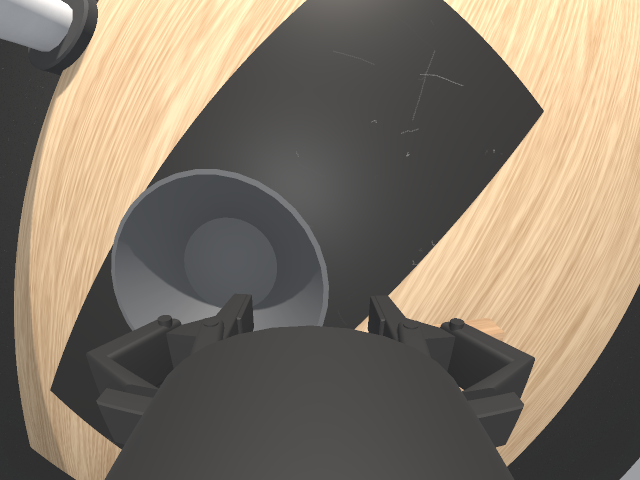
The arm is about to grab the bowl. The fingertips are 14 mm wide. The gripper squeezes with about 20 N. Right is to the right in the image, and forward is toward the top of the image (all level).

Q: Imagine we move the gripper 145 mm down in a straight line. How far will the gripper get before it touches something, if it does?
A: About 114 mm
